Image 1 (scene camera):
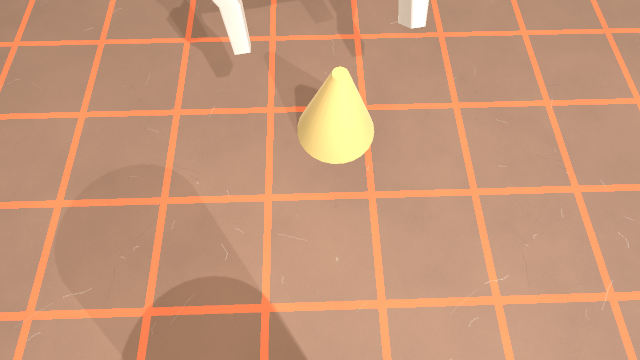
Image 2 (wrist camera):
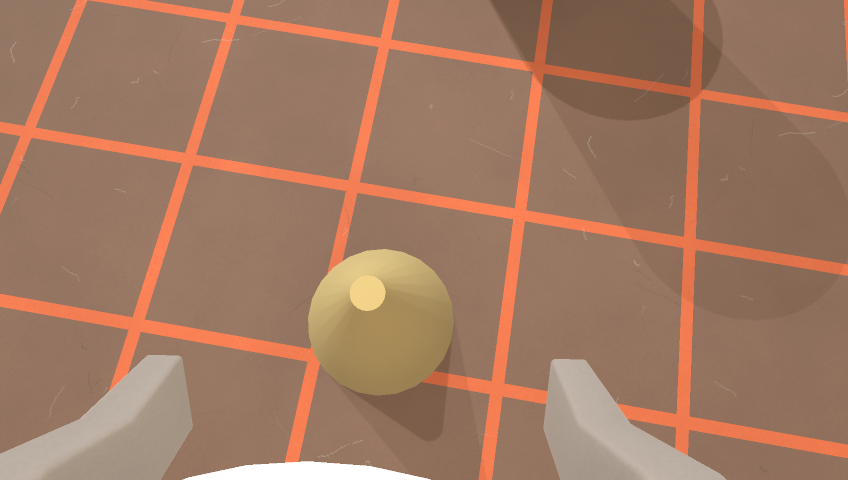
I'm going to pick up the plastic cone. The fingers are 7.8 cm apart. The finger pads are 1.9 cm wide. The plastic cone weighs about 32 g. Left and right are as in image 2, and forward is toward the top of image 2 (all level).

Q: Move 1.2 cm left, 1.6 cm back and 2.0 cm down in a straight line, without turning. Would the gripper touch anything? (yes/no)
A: no
